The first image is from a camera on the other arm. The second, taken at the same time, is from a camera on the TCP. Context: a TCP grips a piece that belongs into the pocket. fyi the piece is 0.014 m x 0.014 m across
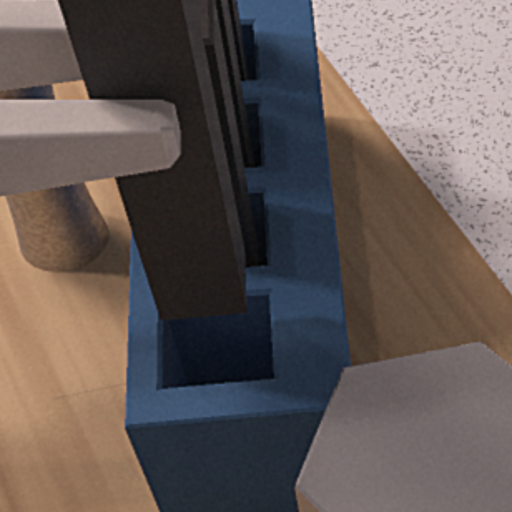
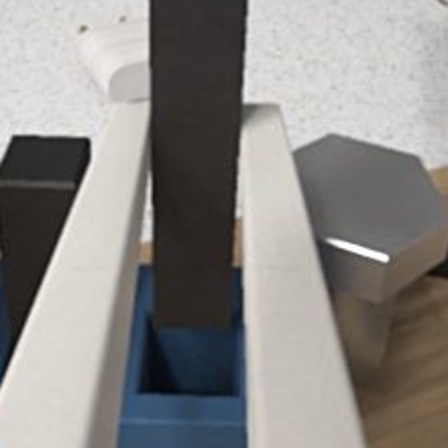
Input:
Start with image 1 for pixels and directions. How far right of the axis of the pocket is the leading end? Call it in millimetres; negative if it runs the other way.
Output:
0

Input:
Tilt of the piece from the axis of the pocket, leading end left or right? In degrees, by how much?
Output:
0°
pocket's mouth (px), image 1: (216, 337)
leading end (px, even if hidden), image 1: (204, 286)
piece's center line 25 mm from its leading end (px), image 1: (175, 173)
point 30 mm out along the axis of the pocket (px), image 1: (186, 216)
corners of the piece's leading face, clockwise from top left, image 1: (166, 261), (241, 255), (243, 312), (165, 319)
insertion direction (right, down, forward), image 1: [-0.03, 0.53, 0.85]
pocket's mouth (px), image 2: (191, 349)
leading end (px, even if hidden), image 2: (192, 301)
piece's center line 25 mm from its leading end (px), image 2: (195, 200)
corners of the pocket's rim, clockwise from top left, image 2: (147, 309), (239, 312), (240, 394), (138, 391)
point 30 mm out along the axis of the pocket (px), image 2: (195, 236)
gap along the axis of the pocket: 14 mm
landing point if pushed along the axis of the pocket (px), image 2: (191, 349)
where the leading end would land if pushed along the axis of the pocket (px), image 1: (216, 337)
